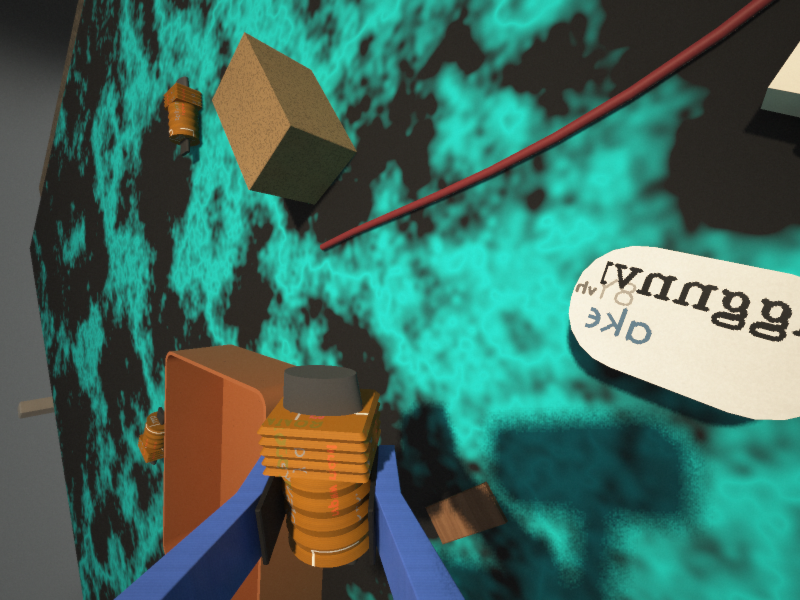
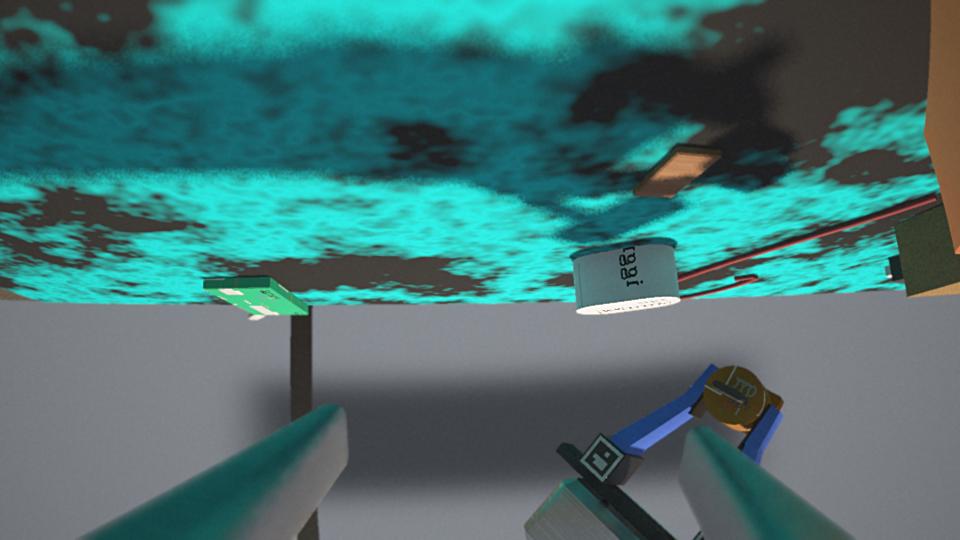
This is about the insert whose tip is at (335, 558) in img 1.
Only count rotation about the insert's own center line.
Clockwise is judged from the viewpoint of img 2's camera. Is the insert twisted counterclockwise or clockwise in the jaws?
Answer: counterclockwise
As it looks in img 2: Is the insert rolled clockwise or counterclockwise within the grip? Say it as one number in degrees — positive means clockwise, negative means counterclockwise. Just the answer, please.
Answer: -7
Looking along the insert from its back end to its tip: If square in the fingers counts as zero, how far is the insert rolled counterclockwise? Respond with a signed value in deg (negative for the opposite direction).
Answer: -7
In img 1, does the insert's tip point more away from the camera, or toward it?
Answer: away
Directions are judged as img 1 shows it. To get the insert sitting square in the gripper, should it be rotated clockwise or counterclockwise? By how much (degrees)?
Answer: counterclockwise, 7°
